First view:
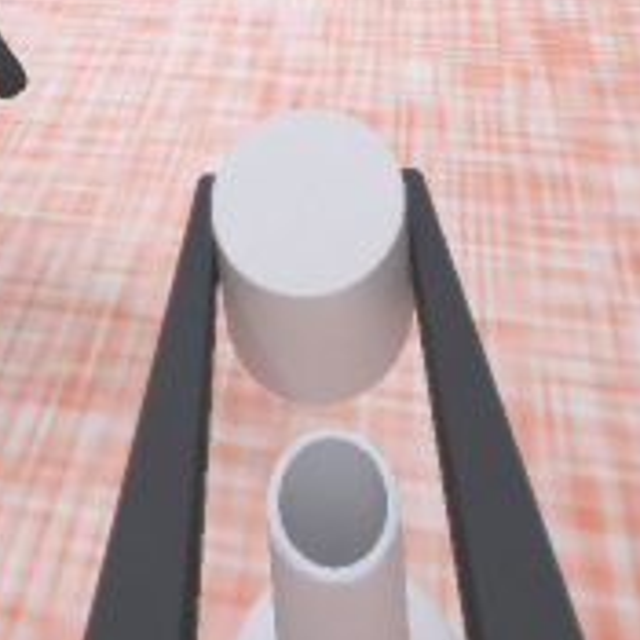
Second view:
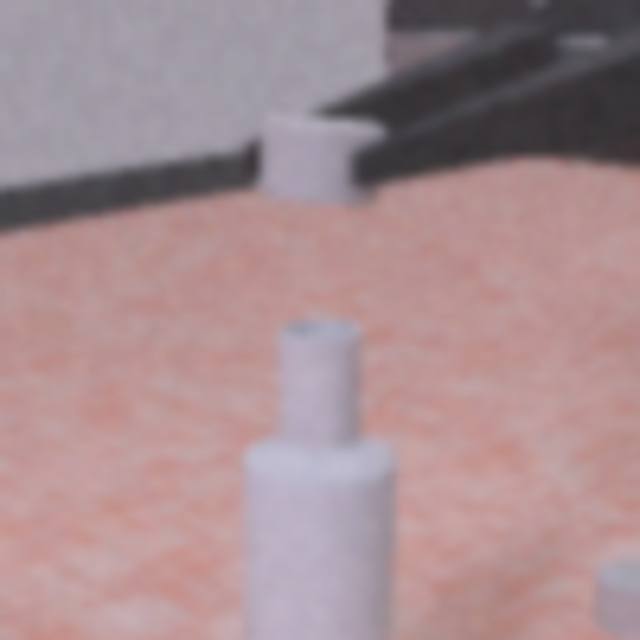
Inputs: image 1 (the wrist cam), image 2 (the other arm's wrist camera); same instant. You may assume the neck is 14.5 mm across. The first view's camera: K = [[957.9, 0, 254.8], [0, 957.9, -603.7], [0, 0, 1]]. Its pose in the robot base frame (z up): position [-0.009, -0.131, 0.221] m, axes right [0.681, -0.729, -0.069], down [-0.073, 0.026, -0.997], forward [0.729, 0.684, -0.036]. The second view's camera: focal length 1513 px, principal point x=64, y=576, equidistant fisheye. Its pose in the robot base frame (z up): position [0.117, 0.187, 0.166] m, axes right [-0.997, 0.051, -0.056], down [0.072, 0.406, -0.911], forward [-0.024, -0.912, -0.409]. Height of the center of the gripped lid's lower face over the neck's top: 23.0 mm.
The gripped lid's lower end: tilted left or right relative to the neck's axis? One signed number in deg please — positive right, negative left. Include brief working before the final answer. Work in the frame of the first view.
Lower end at x=318, y=295
10 mm back along its center line: x=309, y=215
If it were straight, that would be at x=312, y=205
The difference has a component of 3.6 px left
At about 9.39 px/mm, that's 3.6 / 9.39 = 0.4 mm
Its tail end leans asin(0.4 / 10) = 2° that way, so its lower end points right
Final answer: 2
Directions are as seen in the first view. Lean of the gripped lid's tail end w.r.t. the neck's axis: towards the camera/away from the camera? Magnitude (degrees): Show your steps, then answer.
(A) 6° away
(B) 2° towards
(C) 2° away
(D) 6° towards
Lower end at x=318, y=295
10 mm back along its center line: x=309, y=215
If it were straight, that would be at x=312, y=205
The difference has a component of 8.8 px towards the camera
At about 8.34 px/mm, that's 8.8 / 8.34 = 1.1 mm
Its tail end leans asin(1.1 / 10) = 6° that way, so its lower end points away from the camera
Final answer: D
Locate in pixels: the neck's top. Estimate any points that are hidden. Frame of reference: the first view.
x=332, y=499
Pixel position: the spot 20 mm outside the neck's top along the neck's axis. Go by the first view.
x=320, y=321
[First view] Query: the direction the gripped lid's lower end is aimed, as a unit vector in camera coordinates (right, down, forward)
[0.11, 0.98, 0.14]
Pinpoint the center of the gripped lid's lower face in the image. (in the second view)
x=319, y=198
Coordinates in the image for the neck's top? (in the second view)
x=320, y=328
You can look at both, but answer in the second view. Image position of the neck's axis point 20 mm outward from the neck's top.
x=319, y=215
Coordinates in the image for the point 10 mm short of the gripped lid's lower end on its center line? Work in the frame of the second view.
x=324, y=139
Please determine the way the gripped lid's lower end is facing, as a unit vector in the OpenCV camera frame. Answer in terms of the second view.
[-0.04, 0.93, 0.36]
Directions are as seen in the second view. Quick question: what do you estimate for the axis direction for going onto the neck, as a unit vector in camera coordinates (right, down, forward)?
[0.06, 0.91, 0.41]
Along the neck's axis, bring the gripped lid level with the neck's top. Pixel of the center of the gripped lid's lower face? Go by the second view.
x=320, y=328
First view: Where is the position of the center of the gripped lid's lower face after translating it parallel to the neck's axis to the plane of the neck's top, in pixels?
x=333, y=500
